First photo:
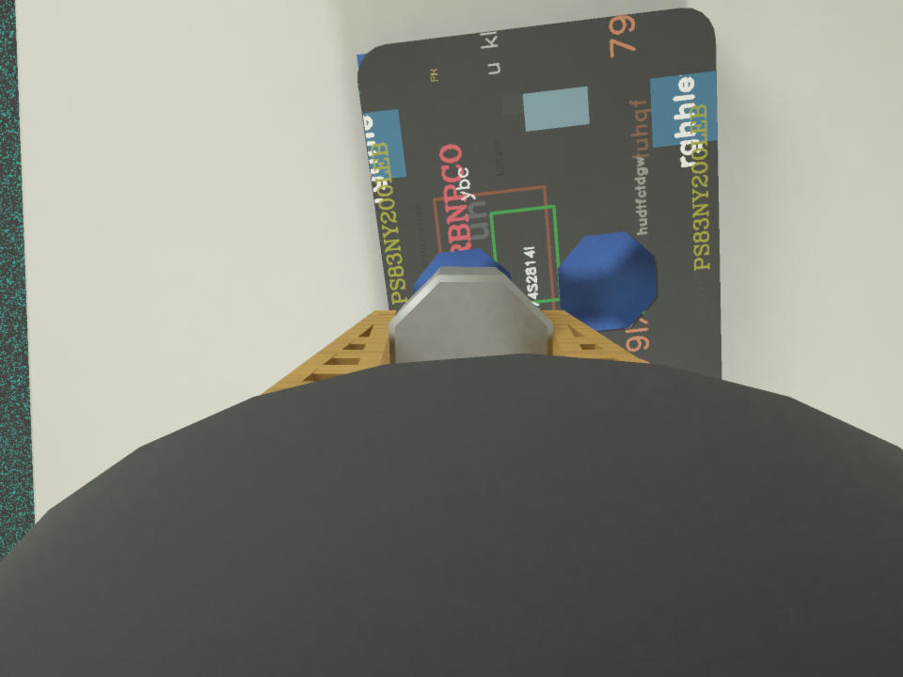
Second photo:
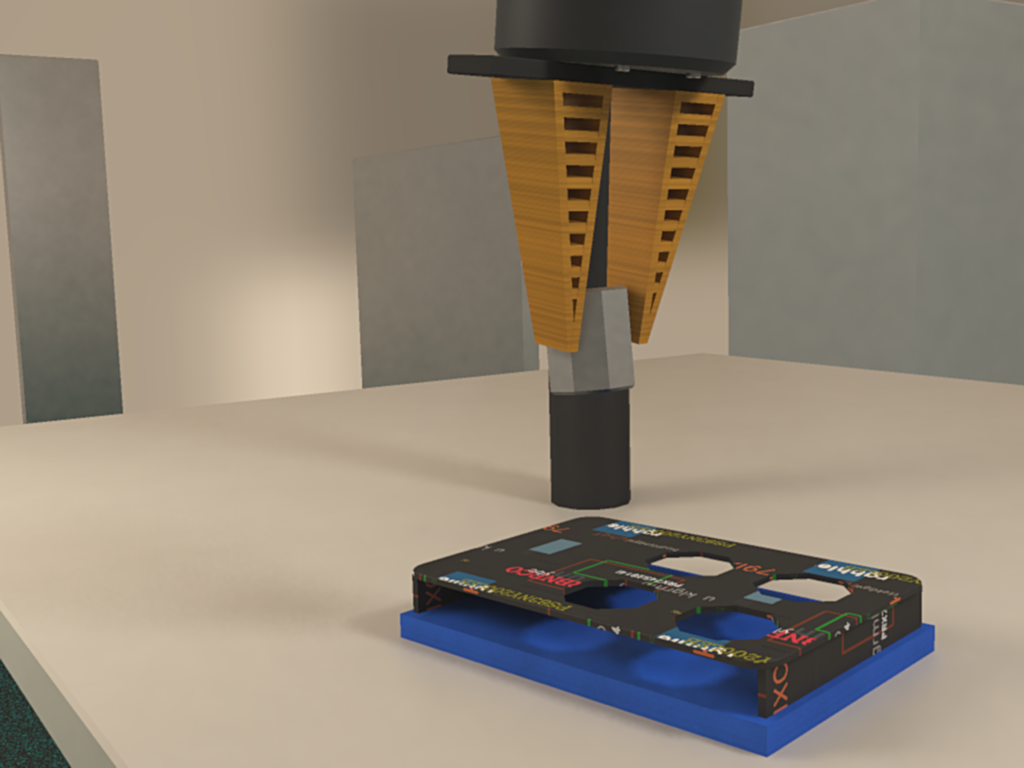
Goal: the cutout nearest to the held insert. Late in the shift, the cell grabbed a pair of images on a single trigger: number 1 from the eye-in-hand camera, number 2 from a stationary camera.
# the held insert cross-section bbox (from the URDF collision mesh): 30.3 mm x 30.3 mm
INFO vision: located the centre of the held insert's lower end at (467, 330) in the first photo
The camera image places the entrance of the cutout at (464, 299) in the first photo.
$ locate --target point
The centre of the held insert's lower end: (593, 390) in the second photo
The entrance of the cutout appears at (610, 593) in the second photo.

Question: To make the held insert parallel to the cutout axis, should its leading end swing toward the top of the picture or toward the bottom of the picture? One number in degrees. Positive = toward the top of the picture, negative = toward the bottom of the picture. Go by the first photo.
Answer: 5
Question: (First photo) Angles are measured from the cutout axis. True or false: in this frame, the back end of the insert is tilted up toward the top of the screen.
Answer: True
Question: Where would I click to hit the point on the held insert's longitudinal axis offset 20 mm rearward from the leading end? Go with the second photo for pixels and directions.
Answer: (588, 335)
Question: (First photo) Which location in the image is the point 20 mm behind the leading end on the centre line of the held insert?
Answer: (469, 343)
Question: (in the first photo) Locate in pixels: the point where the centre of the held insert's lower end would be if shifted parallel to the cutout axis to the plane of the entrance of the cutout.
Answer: (462, 281)
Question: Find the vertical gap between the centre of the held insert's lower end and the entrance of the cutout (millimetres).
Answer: 75.0
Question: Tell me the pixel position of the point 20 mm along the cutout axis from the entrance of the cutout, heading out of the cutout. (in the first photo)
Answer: (465, 310)
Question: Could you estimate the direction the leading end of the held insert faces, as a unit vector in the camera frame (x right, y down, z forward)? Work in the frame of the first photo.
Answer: [0.01, -0.15, 0.99]
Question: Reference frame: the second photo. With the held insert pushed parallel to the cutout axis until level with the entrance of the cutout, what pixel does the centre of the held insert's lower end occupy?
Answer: (597, 590)
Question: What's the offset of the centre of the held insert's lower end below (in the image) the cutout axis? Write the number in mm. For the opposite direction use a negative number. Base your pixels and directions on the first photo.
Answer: -6.3
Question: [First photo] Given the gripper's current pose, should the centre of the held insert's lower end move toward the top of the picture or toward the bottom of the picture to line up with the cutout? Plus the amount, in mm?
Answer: 6.3 mm down
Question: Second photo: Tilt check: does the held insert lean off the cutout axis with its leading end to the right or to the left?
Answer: right
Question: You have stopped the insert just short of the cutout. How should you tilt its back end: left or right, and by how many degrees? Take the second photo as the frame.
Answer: Right, 4°
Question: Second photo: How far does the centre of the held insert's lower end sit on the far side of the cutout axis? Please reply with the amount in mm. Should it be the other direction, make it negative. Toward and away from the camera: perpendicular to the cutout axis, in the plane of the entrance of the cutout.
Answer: 4.1
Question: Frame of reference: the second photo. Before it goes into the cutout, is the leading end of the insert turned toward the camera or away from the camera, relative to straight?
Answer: toward
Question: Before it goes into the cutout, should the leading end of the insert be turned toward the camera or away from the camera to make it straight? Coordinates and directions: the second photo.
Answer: away
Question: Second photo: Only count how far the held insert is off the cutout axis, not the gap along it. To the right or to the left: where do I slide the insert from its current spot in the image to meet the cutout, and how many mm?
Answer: To the right, 4.8 mm
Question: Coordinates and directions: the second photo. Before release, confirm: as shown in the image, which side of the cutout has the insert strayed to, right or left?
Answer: Left
